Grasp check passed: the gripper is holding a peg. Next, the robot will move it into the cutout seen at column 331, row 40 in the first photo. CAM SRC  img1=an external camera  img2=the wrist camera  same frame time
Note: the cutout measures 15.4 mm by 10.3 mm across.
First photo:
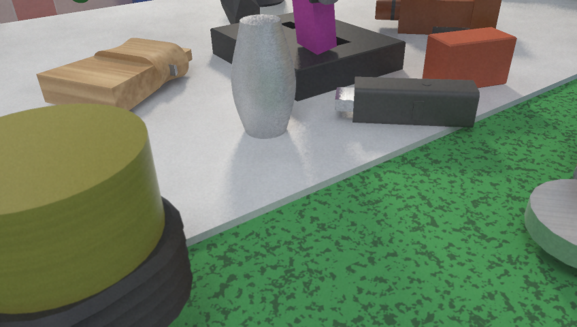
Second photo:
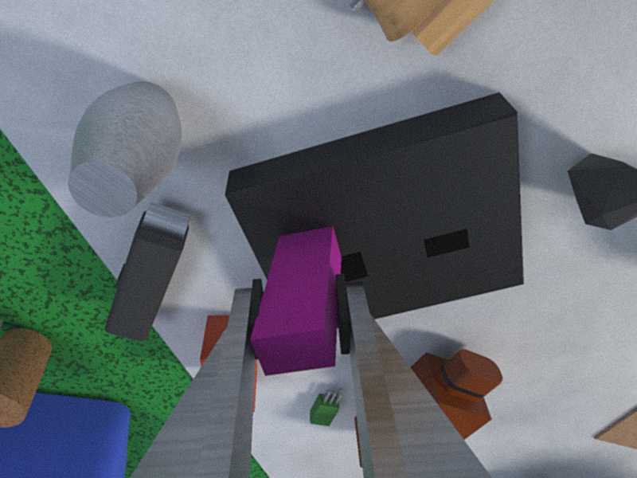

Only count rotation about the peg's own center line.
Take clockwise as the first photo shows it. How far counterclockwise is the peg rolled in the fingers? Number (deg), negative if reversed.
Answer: 11.7
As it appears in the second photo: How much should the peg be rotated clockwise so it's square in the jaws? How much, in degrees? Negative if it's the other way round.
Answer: 11.7
